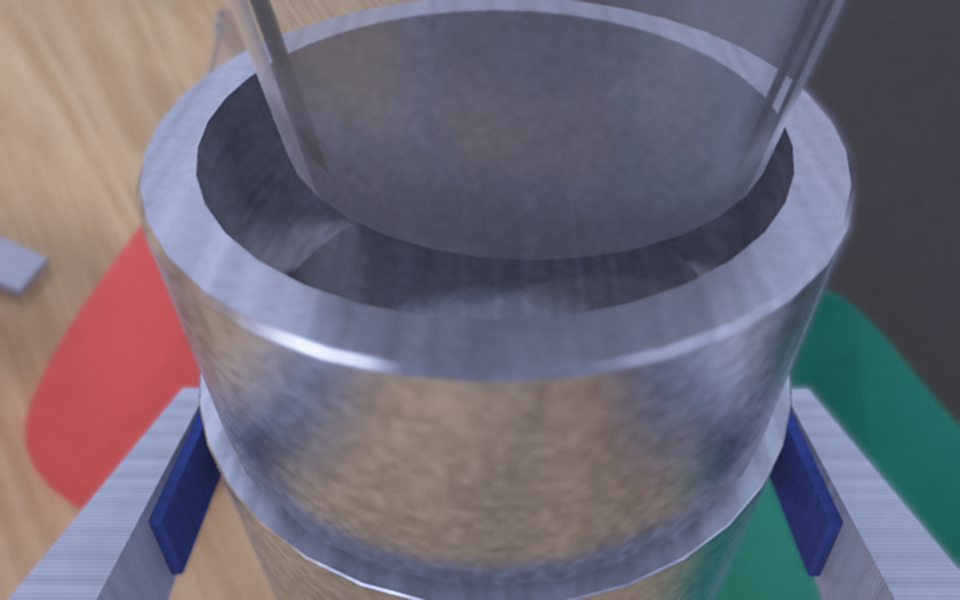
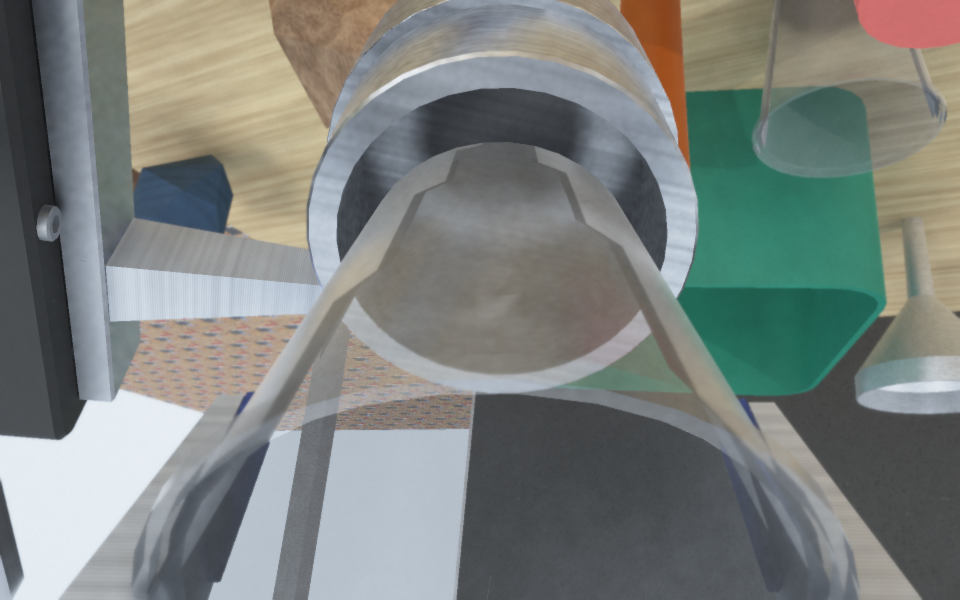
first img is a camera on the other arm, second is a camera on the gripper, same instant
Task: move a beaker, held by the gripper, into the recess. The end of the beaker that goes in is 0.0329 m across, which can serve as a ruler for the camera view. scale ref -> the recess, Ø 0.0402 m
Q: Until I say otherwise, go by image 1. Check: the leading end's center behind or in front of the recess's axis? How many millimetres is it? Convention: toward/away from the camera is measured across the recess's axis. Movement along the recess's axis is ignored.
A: 0 mm

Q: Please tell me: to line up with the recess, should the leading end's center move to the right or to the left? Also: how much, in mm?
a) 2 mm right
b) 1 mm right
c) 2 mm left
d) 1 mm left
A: c
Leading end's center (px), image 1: [525, 109]
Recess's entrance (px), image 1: [494, 120]
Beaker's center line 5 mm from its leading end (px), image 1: [527, 39]
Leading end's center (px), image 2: [499, 268]
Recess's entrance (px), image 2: [501, 249]
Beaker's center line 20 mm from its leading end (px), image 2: [496, 374]
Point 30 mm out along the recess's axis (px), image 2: [499, 424]
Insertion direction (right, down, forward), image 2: [0.02, -0.58, 0.82]
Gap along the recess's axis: 1 mm
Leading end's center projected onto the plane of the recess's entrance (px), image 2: [499, 265]
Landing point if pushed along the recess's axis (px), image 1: [524, 118]
